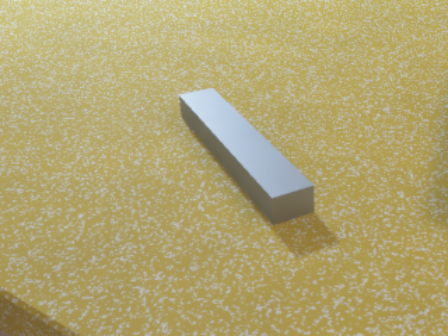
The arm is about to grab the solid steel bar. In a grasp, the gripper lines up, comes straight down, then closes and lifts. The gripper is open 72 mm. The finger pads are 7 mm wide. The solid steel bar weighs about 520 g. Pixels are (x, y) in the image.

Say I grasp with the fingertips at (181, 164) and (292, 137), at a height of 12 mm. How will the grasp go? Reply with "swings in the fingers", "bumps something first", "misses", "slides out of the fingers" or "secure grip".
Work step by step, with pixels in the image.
Way in: clear.
The fingers overlap it by 5 mm from their tips.
Width at the pads: 24 mm
Once gripped, the pads press on it head-on.
Weight: about 520 g
Center of mass: (238, 146), 11 mm horizontally from the middle of where it's gripped
The pads can hold that.
Answer: secure grip
